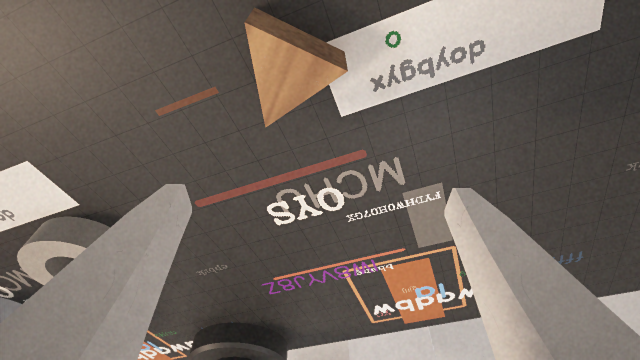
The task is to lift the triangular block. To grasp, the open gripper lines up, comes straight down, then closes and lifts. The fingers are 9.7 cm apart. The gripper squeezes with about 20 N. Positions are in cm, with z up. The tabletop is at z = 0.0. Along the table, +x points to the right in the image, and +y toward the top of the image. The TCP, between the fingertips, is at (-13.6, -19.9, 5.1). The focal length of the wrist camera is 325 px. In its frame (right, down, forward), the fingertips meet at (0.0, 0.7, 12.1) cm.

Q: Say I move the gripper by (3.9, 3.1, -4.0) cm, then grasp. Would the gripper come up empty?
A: Yes.

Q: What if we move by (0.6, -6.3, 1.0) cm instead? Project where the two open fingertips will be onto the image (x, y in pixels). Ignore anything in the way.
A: (228, 309) and (432, 311)

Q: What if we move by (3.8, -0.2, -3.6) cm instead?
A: (296, 146) and (505, 149)

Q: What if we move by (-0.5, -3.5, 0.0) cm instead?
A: (198, 254) and (417, 257)

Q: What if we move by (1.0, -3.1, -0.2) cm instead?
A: (231, 245) and (452, 248)
